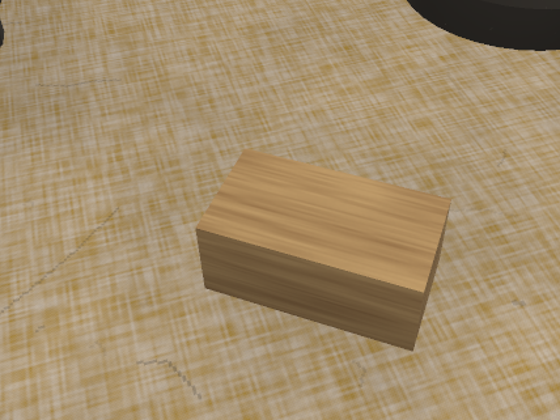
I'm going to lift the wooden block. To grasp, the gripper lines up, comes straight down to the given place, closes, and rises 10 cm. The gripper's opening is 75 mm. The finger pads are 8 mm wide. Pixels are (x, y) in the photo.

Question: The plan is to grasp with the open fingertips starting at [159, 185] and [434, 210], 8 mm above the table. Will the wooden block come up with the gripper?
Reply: No
